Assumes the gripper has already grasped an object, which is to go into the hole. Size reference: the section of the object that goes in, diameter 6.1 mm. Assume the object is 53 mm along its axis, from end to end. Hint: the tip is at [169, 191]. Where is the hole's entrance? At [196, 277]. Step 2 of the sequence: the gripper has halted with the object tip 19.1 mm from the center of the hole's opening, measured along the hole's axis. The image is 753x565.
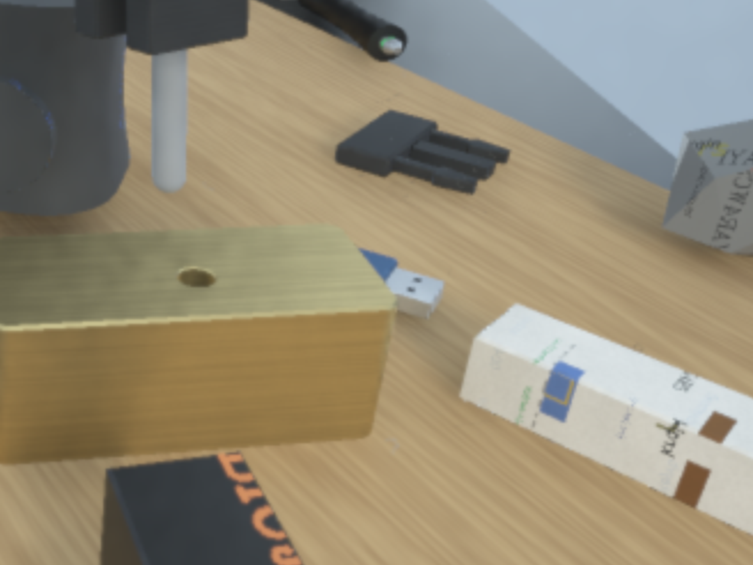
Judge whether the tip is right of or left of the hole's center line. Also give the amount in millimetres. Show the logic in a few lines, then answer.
Tip at [169, 191], hole at [196, 277]
Gap along the axis ≈ 19.1 mm
Pushed straight in, it lands at [161, 283]
Its miss has a component of 34.4 px left
Scale that way ≈ 5.34 px/mm
Offset = 34.4 / 5.34 = 6.4 mm
So: Left, 6.4 mm
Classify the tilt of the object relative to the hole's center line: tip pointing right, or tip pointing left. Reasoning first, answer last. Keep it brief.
Tip at [169, 191]
20 mm back along its center line: [169, 82]
If it were straight, that would be at [178, 85]
The difference has a component of 9.4 px left
At about 5.88 px/mm, that's 9.4 / 5.88 = 1.6 mm
Its tail end leans asin(1.6 / 20) = 5° that way, so its tip points right
So: Right
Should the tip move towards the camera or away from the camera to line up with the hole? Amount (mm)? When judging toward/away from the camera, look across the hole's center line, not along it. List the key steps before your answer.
Tip at [169, 191], hole at [196, 277]
Gap along the axis ≈ 19.1 mm
Pushed straight in, it lands at [161, 283]
Its miss has a component of 10.1 px towards the camera
Scale that way ≈ 2.66 px/mm
Offset = 10.1 / 2.66 = 3.8 mm
So: Away, 3.8 mm
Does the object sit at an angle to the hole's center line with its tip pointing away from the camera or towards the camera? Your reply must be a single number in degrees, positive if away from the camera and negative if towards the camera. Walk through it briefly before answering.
Tip at [169, 191]
20 mm back along its center line: [169, 82]
If it were straight, that would be at [178, 85]
The difference has a component of 3.3 px away from the camera
At about 2.02 px/mm, that's 3.3 / 2.02 = 1.6 mm
Its tail end leans asin(1.6 / 20) = 5° that way, so its tip points towards the camera
So: -5
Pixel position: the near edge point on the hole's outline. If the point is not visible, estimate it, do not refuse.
[195, 286]
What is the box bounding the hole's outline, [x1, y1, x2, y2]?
[177, 267, 215, 286]
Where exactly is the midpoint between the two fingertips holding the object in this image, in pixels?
[160, 35]
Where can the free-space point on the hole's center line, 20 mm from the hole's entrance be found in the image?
[206, 181]
